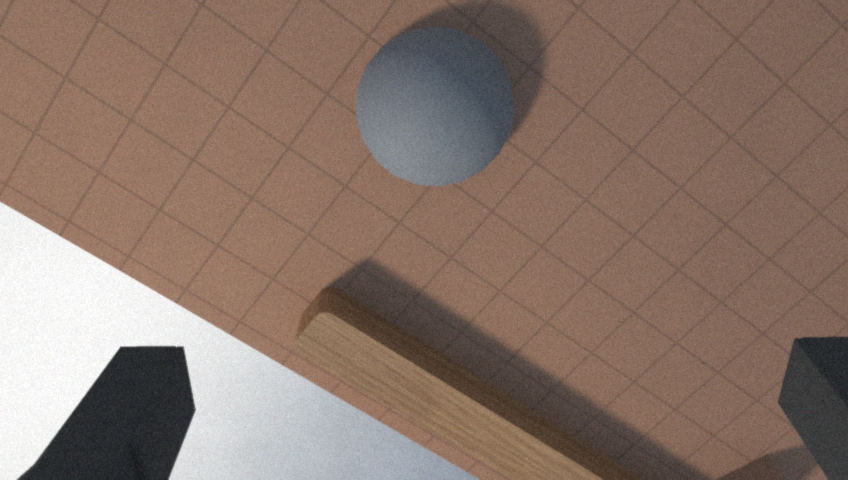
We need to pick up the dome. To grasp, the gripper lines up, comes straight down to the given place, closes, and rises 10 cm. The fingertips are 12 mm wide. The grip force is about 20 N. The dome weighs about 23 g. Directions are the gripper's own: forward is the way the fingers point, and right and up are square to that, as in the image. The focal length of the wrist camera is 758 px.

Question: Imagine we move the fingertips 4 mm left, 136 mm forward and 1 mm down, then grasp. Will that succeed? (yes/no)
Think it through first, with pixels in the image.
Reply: Open fingertips: (294, 107) and (579, 104)
Their height above the table: 21 mm
Way in: clear.
The fingers overlap it by 6 mm from their tips.
They meet a corner or a slope.
That's too steep for friction to hold.
Answer: no
